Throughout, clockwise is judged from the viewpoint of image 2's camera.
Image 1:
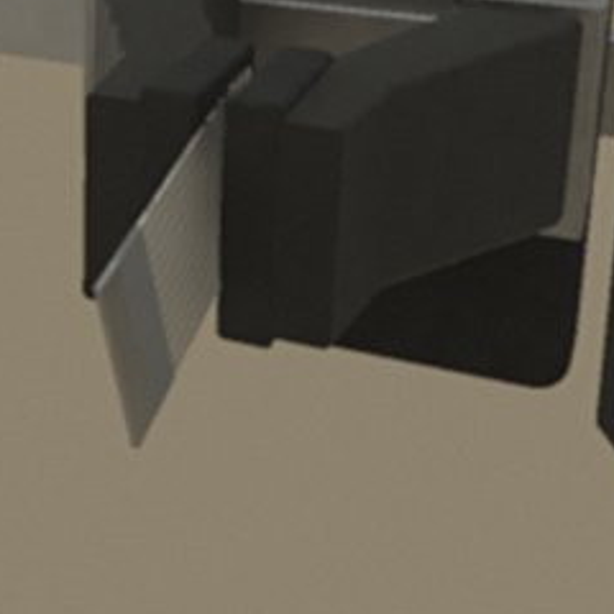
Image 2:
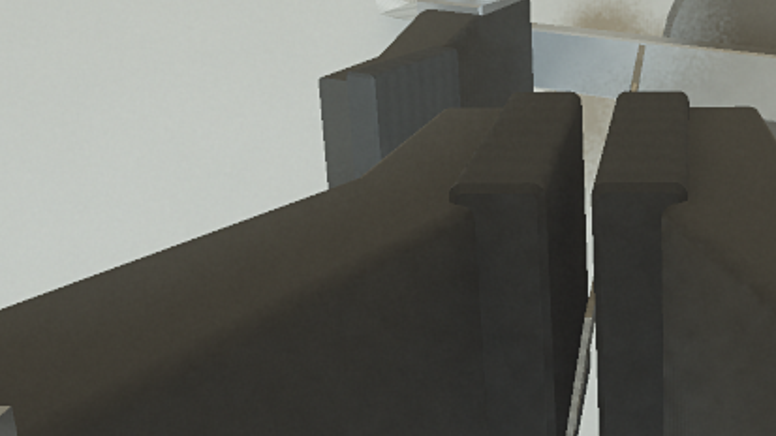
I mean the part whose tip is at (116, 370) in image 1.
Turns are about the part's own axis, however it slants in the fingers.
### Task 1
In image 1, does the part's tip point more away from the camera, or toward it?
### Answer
toward
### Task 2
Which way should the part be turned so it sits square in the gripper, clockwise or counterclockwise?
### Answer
counterclockwise
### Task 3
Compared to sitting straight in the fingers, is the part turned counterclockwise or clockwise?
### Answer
clockwise
